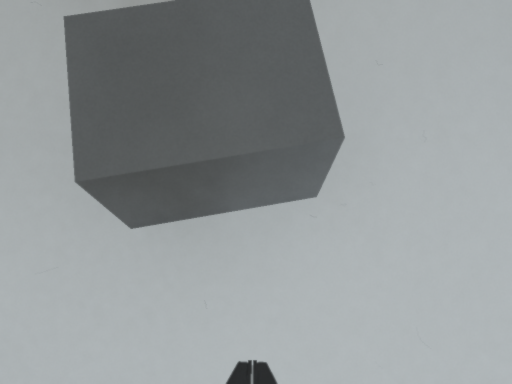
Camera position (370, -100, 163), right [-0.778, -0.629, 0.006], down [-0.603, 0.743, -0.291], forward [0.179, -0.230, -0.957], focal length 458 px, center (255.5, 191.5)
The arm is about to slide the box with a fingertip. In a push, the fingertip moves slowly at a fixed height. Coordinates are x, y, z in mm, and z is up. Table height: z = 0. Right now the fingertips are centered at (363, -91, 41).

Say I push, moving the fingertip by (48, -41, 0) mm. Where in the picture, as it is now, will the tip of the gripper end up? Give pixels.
(213, 146)

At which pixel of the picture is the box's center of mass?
(208, 119)

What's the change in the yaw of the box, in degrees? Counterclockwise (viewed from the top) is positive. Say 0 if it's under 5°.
0

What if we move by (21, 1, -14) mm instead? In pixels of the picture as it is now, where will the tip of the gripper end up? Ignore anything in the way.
(192, 327)
